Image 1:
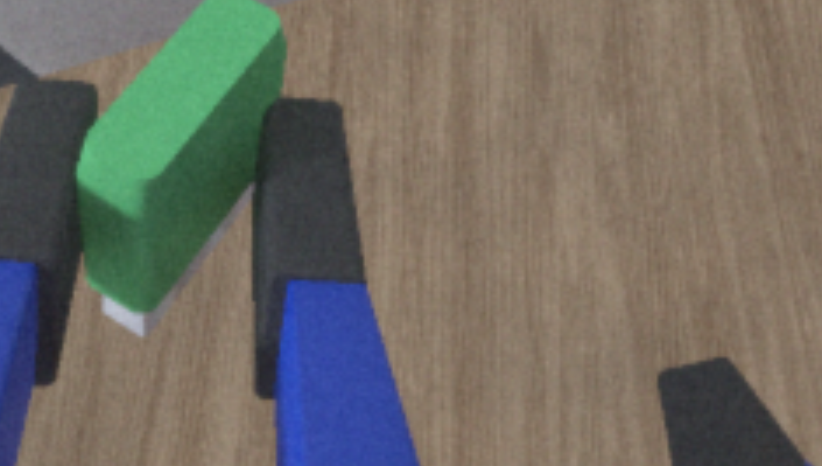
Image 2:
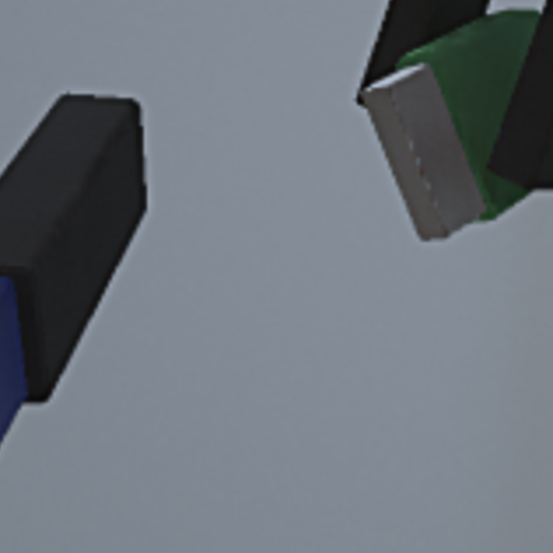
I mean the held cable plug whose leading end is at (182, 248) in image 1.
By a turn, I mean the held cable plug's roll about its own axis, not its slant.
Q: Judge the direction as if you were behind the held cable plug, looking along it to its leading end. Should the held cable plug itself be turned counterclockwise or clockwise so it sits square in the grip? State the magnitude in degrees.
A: counterclockwise, 31°
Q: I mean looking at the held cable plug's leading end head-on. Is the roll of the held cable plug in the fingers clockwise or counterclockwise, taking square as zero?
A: counterclockwise
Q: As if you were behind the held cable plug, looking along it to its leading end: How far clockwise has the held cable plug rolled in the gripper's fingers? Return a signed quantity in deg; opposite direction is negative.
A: 31
